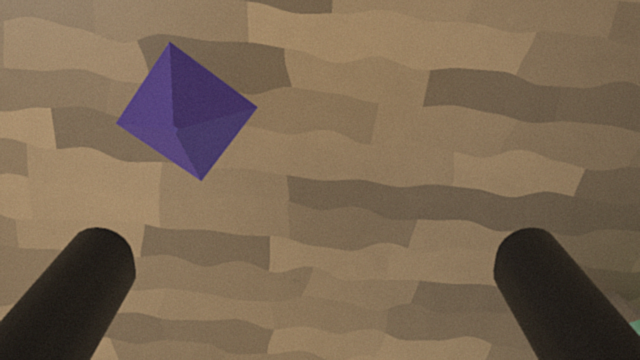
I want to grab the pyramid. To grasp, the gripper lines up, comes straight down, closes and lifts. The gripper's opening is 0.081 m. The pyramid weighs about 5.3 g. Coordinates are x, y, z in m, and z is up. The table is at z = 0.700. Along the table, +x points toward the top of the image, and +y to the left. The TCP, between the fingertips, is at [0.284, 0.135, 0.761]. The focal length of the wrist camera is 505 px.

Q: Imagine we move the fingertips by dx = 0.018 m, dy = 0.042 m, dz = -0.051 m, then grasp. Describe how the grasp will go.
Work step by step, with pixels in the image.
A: Open fingertips: [44, 120] and [311, 121]
Their height above the table: 0.010 m
Way in: clear.
The fingers overlap it by 0.005 m from their tips.
They meet a corner or a slope.
That's too steep for friction to hold.
Answer: It slips out of the fingers as they lift.

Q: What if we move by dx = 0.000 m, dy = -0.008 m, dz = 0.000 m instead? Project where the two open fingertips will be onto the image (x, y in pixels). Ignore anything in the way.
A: [169, 262] and [527, 262]

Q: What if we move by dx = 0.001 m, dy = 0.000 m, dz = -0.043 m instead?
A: [181, 182] and [448, 182]
